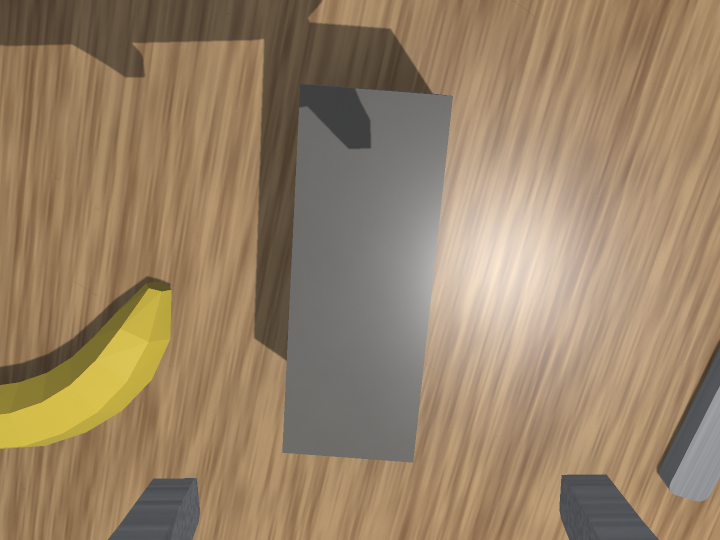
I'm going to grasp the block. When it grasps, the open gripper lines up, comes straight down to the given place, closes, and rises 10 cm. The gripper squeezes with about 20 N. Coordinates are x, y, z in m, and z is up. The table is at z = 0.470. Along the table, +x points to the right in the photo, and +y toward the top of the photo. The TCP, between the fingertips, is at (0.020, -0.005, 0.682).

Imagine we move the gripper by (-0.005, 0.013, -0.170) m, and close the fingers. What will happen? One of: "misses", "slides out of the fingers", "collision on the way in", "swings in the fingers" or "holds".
holds
